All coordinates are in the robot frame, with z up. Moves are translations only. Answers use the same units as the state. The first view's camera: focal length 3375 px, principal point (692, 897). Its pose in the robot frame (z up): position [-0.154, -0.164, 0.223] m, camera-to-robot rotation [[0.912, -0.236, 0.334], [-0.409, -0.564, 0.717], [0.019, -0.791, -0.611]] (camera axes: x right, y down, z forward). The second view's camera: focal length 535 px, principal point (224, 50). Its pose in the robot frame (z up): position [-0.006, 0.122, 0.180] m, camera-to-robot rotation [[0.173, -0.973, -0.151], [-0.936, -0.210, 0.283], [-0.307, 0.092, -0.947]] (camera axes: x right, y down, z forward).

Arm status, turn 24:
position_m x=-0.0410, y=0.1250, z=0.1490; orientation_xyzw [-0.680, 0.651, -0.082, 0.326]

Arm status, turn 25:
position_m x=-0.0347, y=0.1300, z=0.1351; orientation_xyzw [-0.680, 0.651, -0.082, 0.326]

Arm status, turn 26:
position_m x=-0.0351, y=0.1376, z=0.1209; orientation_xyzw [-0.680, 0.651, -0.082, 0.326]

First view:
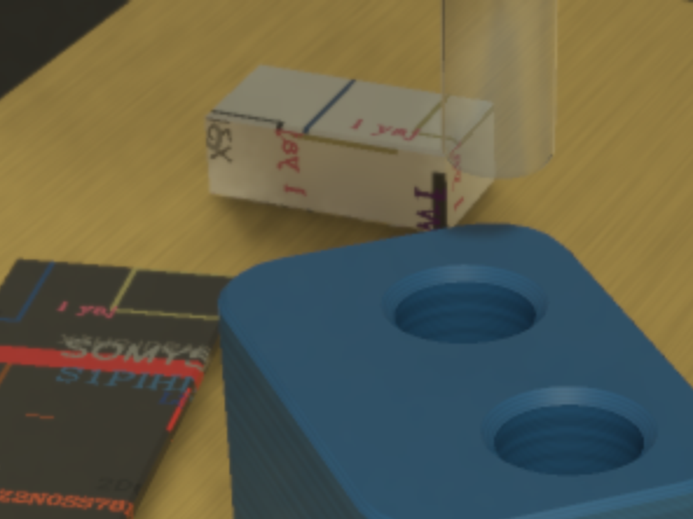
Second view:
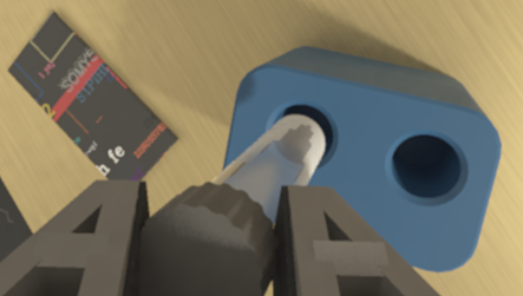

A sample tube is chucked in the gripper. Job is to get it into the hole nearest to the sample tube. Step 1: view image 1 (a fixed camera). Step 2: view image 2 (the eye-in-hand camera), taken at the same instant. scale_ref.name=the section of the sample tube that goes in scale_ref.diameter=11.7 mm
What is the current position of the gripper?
x=-0.0351, y=0.1376, z=0.1209
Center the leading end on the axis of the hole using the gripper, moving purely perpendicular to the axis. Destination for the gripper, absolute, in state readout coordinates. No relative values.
x=-0.0386, y=0.1391, z=0.1209
